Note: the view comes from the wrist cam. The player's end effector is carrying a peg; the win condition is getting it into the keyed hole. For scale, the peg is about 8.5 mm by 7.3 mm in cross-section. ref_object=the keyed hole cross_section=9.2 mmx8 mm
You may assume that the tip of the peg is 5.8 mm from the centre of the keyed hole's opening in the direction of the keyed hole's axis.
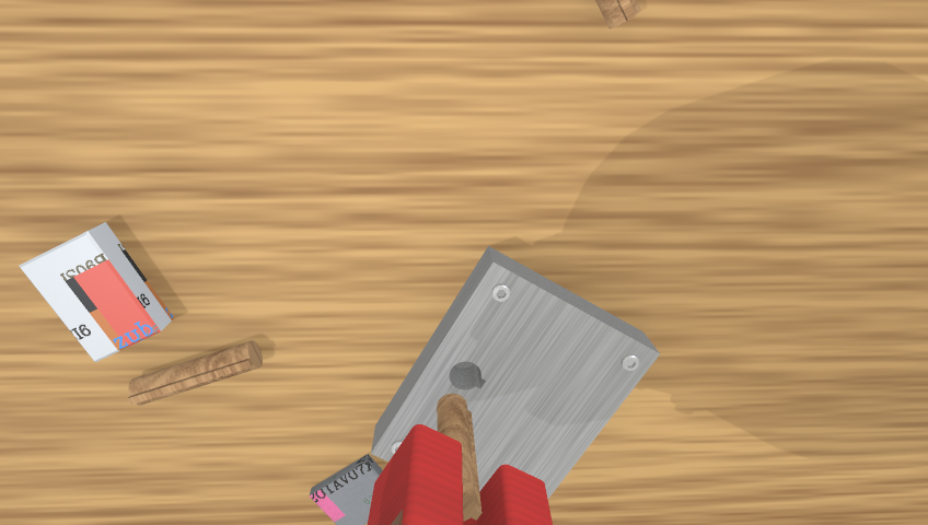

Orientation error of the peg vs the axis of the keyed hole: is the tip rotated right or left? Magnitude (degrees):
0°

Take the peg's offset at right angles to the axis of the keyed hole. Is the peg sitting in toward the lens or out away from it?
out

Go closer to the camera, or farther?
Closer.
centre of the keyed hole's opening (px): (465, 375)
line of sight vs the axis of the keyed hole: 31°
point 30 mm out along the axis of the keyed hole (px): (473, 454)
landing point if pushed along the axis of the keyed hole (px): (451, 393)
